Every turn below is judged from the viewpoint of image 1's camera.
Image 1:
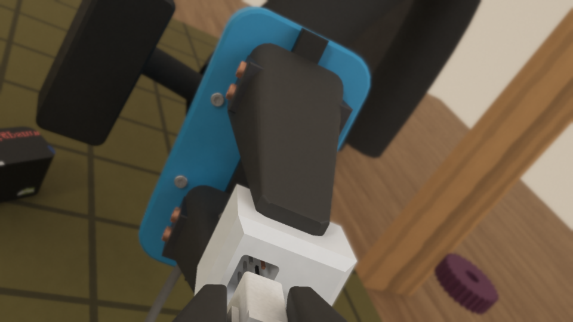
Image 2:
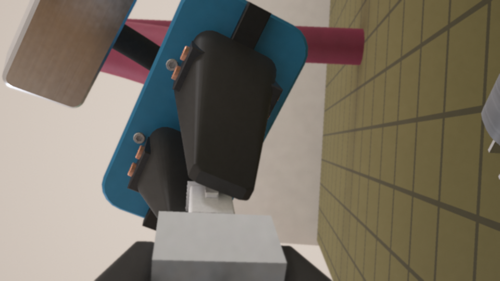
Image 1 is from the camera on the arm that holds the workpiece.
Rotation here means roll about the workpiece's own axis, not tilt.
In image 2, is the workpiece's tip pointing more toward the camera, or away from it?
Toward
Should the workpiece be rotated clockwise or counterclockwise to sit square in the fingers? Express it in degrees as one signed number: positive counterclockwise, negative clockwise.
20
